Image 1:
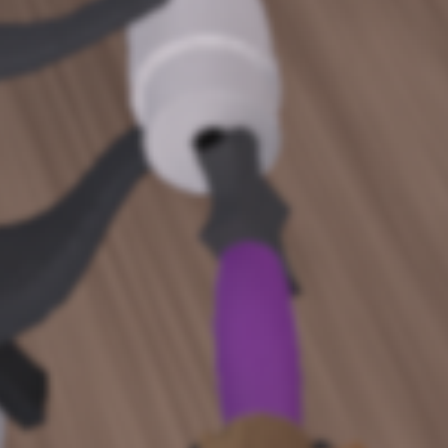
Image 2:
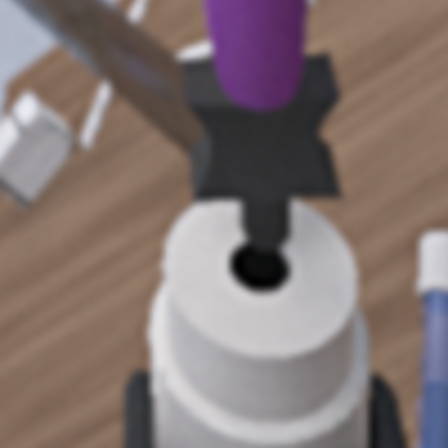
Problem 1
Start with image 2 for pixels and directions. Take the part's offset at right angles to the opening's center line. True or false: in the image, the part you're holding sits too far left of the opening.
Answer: False

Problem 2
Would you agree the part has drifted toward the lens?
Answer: No

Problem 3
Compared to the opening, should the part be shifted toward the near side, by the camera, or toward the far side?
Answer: Toward the near side, 3.6 mm.

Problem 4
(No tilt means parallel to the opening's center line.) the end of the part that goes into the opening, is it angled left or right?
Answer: right

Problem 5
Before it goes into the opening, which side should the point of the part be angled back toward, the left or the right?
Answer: It should be angled back toward the left.

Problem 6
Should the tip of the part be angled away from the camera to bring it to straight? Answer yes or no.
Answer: no

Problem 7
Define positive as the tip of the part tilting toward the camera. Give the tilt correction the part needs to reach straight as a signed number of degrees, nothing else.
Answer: 3

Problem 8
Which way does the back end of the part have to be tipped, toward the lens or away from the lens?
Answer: Away from the lens
